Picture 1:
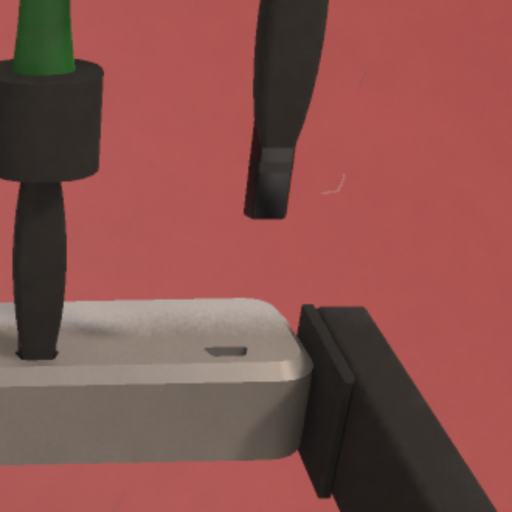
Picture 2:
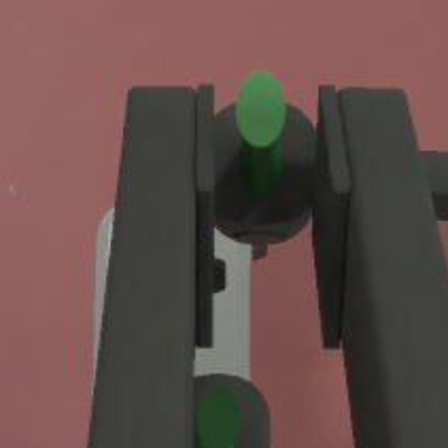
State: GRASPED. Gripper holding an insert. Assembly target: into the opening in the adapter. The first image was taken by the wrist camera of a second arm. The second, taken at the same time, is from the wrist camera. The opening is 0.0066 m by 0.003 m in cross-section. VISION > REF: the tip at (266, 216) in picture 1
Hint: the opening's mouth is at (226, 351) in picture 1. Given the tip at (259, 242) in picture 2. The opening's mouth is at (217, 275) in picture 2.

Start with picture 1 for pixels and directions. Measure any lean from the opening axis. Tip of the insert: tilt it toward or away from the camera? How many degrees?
Away, 1.9°
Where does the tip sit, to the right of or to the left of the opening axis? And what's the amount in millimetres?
right, 3.1 mm
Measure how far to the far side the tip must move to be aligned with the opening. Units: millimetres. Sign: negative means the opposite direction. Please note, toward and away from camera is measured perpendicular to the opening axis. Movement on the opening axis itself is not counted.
5.8
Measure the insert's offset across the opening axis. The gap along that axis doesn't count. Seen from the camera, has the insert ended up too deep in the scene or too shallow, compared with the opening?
Too shallow
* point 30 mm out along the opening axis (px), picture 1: (250, 156)
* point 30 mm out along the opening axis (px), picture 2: (218, 242)
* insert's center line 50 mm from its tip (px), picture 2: (260, 164)
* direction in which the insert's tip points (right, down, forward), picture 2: [0.05, 0.24, 0.97]
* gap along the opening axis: 23.7 mm
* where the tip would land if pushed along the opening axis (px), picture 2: (254, 268)
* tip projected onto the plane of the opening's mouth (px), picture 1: (245, 371)
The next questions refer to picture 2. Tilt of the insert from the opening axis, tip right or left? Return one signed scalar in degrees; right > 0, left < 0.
1.9
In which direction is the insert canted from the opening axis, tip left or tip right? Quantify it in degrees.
right, 1.9°
